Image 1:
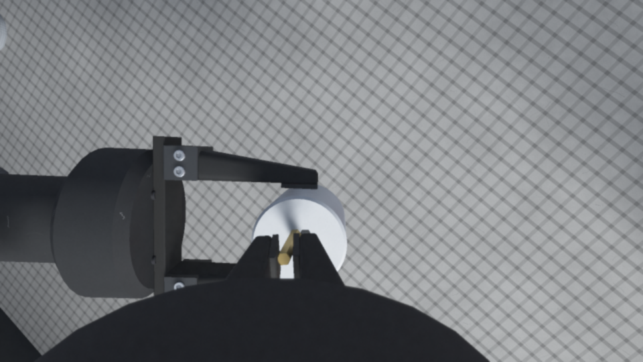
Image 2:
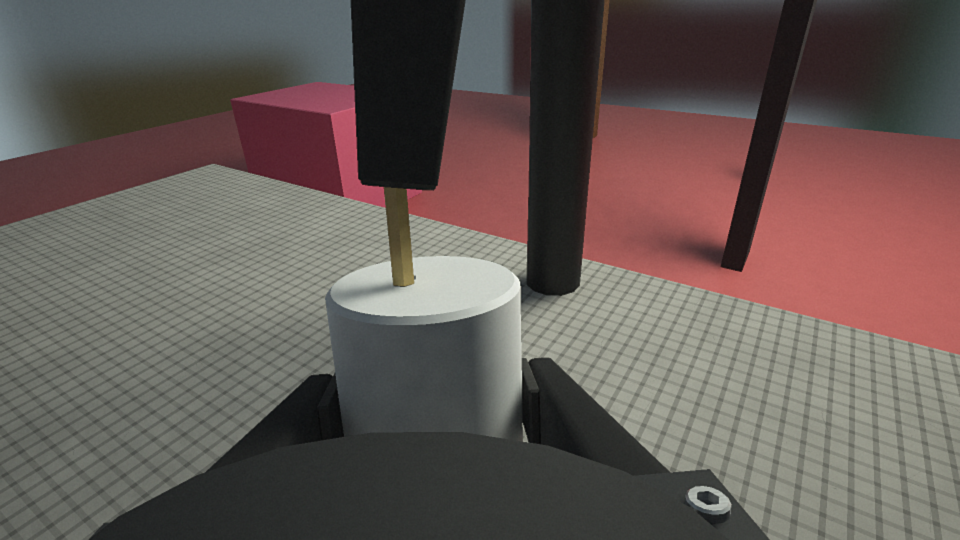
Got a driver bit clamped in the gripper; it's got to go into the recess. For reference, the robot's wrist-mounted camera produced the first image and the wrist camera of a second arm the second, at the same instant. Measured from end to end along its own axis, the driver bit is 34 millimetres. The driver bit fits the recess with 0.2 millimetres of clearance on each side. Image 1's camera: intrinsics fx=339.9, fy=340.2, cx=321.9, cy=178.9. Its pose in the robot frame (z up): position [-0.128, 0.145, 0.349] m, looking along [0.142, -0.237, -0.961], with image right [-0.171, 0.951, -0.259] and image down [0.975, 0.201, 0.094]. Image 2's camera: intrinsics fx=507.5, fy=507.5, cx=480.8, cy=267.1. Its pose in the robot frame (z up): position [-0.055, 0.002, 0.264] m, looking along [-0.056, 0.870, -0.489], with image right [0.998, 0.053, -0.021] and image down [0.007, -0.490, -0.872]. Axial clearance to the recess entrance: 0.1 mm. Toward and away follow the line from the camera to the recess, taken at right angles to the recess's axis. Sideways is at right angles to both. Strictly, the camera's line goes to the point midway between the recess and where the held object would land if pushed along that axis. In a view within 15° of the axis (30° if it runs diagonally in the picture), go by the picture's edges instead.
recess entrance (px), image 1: (305, 234)
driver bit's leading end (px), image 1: (295, 234)
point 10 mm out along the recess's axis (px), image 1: (303, 241)
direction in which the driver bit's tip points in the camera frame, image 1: [0.05, -0.11, 0.99]
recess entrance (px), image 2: (405, 278)
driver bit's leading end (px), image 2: (403, 283)
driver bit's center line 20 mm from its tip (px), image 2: (395, 197)
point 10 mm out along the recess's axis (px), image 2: (401, 237)
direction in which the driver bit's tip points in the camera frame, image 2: [0.04, 0.95, 0.30]
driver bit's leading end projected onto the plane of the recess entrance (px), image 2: (403, 284)
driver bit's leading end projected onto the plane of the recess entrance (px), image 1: (295, 234)
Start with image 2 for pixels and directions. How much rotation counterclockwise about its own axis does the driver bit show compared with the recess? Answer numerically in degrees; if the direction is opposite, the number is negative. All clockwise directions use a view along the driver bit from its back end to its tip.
5
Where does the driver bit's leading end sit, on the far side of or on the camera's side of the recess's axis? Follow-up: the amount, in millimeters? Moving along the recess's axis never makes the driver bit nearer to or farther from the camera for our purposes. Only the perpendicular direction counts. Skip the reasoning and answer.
camera's side, 4.5 mm
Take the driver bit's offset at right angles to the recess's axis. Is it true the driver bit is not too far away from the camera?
Yes
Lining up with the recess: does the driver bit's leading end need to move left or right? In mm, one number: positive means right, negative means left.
0.5
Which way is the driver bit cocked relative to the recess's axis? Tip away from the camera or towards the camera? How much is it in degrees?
0°
